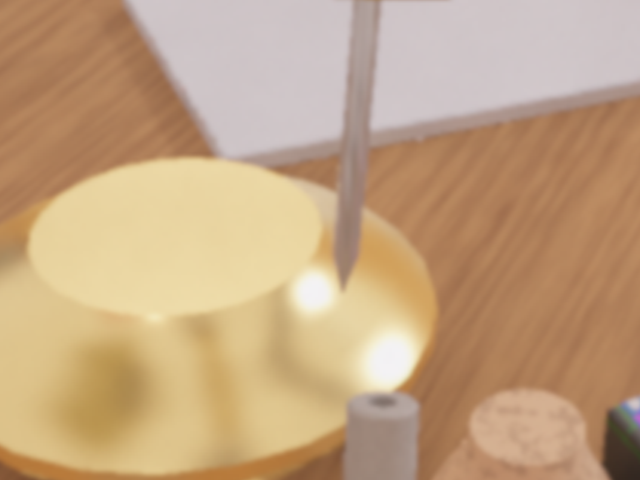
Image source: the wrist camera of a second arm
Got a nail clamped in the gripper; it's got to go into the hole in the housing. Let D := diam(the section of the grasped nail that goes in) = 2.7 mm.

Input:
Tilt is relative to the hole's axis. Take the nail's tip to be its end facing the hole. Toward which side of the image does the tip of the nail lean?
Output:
Left

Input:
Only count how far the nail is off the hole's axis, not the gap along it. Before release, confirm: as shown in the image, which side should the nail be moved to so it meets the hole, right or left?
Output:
Right

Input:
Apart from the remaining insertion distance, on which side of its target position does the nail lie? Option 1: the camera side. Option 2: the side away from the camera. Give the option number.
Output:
1

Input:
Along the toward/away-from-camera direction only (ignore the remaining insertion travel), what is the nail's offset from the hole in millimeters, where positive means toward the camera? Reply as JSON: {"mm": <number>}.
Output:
{"mm": 1.5}
